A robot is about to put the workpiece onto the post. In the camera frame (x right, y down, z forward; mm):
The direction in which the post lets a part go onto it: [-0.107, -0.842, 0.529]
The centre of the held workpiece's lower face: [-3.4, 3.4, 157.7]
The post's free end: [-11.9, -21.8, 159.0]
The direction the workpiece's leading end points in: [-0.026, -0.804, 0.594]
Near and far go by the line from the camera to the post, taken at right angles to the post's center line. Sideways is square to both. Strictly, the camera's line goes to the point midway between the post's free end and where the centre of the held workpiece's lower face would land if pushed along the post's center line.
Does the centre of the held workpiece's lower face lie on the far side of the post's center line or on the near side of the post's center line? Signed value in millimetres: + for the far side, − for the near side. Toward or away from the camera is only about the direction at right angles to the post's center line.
12.4

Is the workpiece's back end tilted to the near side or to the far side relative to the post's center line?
near side

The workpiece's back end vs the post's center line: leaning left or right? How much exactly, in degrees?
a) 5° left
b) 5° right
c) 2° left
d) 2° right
a

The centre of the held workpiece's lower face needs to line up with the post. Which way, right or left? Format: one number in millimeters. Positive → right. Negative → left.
-5.9
